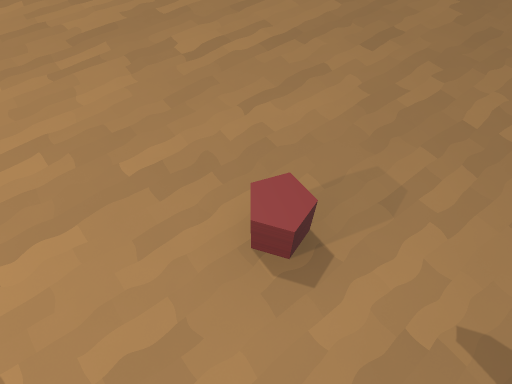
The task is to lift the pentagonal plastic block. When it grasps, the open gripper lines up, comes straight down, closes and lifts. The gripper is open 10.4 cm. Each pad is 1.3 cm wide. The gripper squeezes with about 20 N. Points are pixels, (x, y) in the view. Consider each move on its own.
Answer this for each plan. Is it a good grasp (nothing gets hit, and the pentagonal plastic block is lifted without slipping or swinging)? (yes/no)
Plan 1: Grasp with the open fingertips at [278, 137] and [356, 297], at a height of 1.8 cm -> no
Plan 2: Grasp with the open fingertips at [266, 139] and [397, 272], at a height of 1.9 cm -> no
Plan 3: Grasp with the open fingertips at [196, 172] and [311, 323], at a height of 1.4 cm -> no
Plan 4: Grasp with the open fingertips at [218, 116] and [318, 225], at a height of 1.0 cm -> no
